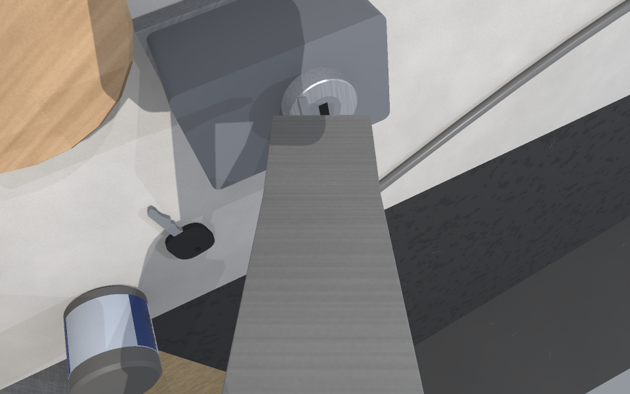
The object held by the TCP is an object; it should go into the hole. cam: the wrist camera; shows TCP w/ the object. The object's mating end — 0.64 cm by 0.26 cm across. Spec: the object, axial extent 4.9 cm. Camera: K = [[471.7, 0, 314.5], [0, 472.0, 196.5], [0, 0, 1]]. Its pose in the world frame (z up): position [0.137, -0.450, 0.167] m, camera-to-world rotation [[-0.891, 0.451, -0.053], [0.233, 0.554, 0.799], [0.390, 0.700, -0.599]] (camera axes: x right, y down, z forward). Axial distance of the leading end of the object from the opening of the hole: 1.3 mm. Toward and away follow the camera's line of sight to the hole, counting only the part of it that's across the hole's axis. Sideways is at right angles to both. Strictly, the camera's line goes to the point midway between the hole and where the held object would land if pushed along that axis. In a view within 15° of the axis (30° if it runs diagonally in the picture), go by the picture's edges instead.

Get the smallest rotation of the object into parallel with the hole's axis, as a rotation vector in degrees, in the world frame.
[-2, -12, 0]
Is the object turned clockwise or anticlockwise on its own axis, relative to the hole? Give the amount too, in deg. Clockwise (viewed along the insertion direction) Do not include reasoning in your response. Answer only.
9° clockwise
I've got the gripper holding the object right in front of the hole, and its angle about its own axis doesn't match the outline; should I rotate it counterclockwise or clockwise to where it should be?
Rotate it 9° counterclockwise.
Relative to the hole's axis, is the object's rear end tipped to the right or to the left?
Left
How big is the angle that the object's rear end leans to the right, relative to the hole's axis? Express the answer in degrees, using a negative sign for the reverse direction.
-12
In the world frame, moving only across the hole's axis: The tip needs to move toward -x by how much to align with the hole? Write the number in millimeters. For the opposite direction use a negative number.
6.2
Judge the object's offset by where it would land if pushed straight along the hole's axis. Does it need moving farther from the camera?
Yes.
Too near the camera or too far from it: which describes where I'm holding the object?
Too near the camera.
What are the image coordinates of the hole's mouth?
(324, 111)
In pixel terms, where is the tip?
(301, 99)
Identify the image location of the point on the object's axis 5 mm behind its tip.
(303, 109)
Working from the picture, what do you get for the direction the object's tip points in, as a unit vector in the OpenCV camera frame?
[-0.18, -0.76, 0.62]
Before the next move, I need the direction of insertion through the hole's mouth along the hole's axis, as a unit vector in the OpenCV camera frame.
[-0.39, -0.70, 0.60]
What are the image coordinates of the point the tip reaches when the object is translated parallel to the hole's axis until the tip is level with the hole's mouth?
(299, 97)
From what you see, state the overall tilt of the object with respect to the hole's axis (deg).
13
